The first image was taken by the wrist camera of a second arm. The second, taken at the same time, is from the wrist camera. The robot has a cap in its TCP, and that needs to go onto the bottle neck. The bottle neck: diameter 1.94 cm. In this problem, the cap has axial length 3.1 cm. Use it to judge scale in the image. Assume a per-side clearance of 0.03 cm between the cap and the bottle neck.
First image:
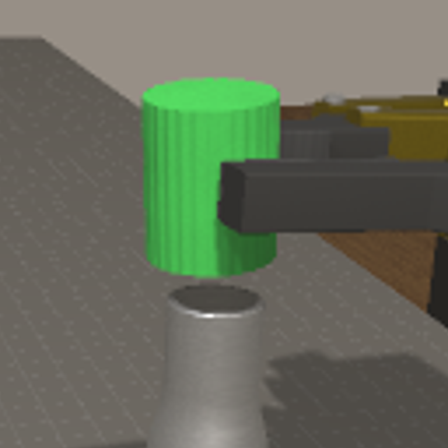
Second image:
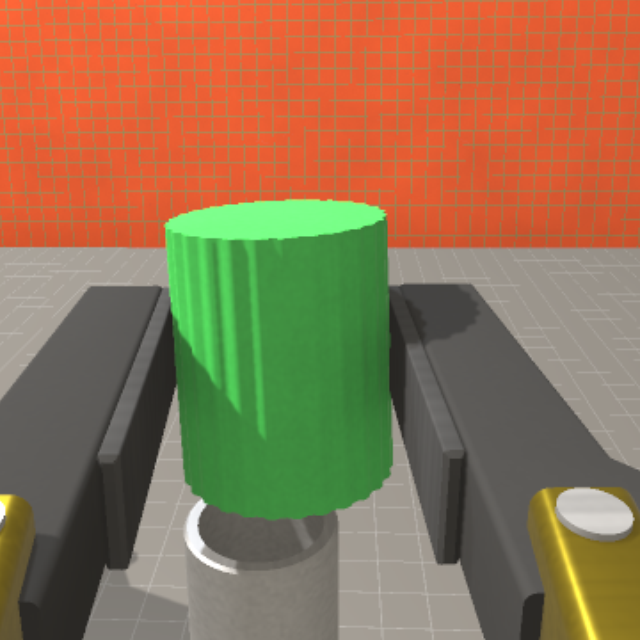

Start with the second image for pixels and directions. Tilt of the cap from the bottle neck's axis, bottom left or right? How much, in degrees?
Right, 1.5°
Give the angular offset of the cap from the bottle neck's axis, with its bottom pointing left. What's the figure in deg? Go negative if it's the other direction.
-1.5
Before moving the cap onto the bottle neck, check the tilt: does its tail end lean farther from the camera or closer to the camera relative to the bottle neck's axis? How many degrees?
Farther, 4.3°
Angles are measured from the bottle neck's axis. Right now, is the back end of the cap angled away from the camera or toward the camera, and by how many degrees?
Away from the camera, 4.3 degrees
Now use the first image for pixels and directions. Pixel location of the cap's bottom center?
(211, 253)
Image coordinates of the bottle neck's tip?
(216, 299)
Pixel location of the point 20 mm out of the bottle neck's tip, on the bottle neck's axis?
(222, 197)
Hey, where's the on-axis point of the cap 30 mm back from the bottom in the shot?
(210, 97)
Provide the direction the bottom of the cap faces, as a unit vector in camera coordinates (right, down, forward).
[0.03, 0.87, 0.48]
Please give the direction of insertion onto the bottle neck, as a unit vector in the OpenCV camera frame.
[-0.03, 0.90, 0.44]
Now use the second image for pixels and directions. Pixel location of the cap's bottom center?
(288, 461)
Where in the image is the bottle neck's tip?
(261, 520)
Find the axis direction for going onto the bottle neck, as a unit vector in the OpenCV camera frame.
[0.02, 0.97, 0.25]
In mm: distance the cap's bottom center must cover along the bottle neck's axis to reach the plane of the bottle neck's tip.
8.1 mm
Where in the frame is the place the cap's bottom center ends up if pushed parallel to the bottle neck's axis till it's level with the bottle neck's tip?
(289, 519)
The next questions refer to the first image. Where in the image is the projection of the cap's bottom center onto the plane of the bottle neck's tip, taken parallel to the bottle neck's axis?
(208, 293)
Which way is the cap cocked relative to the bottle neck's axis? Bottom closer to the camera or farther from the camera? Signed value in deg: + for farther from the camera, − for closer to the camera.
+3.2
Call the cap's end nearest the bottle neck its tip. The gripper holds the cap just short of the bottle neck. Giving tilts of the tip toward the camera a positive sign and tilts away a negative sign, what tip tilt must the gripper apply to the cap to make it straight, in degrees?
+3.2°
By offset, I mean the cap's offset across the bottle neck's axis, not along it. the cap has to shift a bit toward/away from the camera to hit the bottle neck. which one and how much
toward, 3.2 mm
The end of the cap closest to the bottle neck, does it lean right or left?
It leans right.
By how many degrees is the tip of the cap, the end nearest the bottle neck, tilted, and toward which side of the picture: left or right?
3.2° to the right
